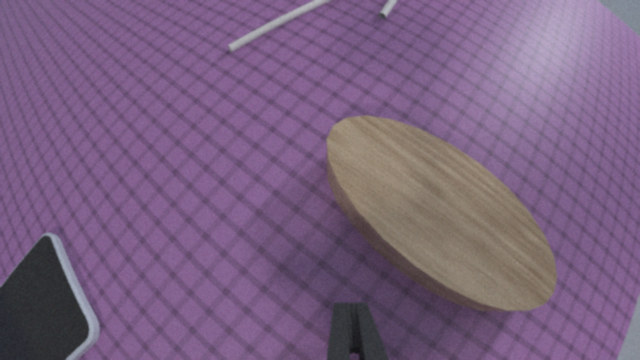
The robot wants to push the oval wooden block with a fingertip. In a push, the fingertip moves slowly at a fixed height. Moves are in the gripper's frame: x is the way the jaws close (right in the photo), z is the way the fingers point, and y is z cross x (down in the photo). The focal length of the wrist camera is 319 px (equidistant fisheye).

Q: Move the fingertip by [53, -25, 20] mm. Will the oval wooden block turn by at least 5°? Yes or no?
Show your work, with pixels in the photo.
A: The push goes from [350, 305] to [466, 228].
In the photo, it goes mostly right.
The center of mass is at [442, 219].
The push's line passes below the center of mass.
Pushing right, below the center of mass, turns it counterclockwise.
Answer: Yes
